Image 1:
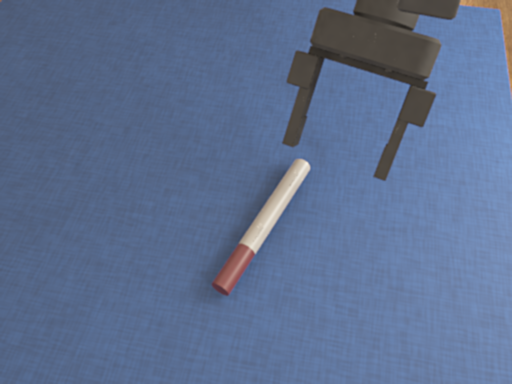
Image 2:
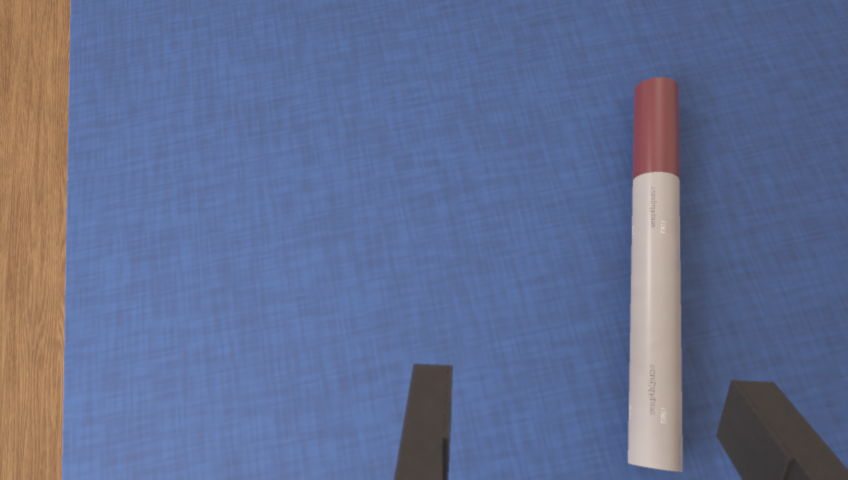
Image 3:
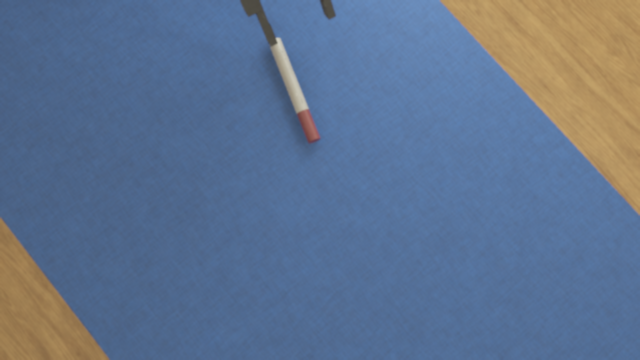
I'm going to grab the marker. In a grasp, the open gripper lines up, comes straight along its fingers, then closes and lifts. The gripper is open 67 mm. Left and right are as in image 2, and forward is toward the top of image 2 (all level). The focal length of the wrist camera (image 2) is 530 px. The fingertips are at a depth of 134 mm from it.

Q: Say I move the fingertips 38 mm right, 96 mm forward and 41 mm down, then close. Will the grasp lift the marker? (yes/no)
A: yes

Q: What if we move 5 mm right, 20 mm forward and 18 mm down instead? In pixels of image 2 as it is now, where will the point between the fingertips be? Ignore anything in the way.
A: (582, 331)

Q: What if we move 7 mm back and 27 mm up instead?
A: (618, 434)

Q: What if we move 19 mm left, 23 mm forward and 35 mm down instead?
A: (496, 330)
